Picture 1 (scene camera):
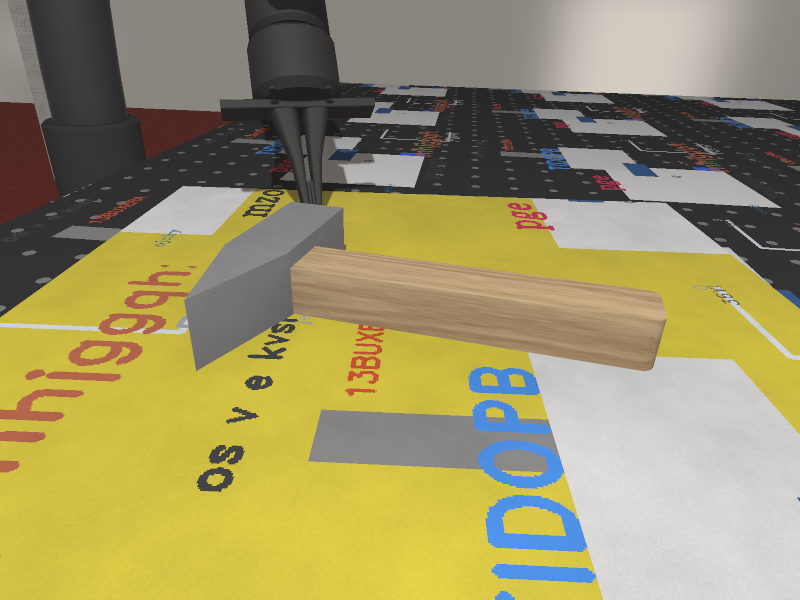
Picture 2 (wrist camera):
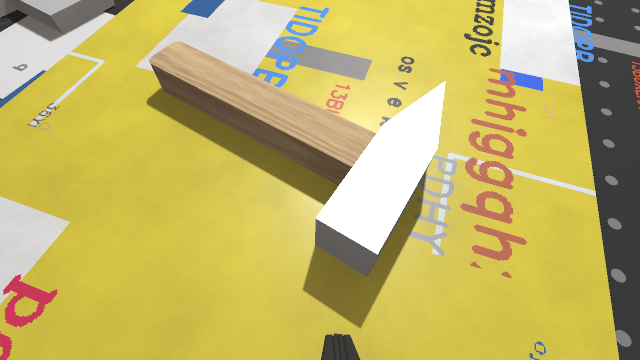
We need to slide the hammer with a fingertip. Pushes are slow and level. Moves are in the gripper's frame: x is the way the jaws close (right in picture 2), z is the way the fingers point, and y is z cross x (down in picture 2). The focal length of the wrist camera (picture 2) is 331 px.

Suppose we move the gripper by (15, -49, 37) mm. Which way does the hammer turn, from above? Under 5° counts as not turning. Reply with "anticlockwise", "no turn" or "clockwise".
no turn

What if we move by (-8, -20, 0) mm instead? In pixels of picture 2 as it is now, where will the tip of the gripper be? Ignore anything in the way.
(320, 298)
